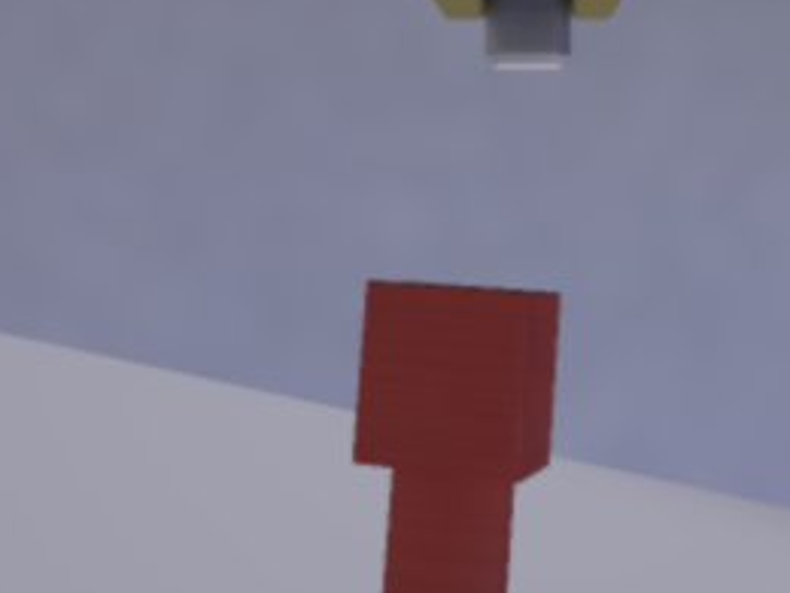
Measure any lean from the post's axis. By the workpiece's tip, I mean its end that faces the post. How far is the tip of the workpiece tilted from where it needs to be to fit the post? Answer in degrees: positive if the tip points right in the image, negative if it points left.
+4°
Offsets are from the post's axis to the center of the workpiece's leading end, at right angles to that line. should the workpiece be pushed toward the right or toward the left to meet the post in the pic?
toward the right
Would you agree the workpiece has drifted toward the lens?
Yes
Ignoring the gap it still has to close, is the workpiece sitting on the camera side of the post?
Yes
